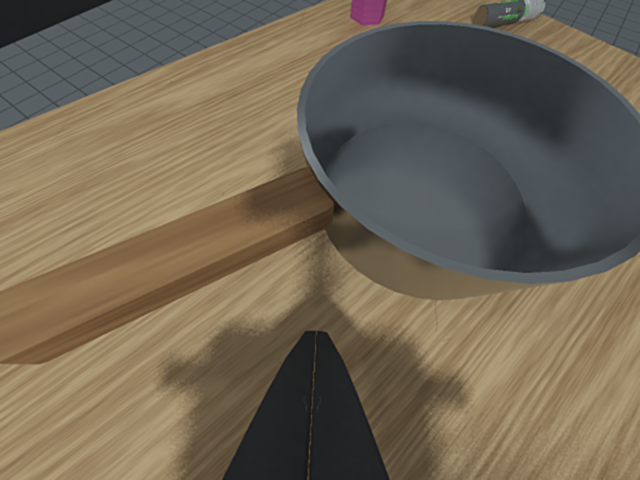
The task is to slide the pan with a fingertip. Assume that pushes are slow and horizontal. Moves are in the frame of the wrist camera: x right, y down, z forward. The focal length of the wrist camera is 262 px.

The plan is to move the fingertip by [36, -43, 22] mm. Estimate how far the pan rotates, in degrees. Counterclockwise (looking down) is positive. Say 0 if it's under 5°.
0

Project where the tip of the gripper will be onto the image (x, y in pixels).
[390, 231]

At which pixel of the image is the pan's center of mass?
[425, 177]

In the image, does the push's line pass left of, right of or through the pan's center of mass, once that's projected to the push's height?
Through it

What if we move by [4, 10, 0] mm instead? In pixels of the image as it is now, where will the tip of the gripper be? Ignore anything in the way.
[324, 361]

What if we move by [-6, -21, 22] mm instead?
[304, 276]

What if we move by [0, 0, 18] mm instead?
[316, 321]

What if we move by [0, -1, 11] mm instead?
[316, 324]

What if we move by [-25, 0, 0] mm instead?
[253, 335]
